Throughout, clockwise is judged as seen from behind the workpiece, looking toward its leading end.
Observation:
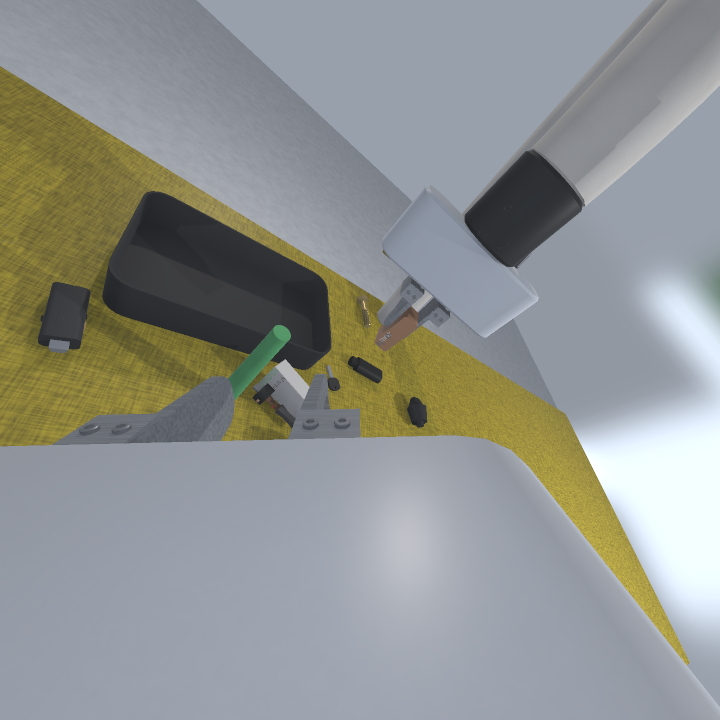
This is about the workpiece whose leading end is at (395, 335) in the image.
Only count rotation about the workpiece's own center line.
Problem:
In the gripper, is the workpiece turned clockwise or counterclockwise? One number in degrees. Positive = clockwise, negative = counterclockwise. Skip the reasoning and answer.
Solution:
-4.1
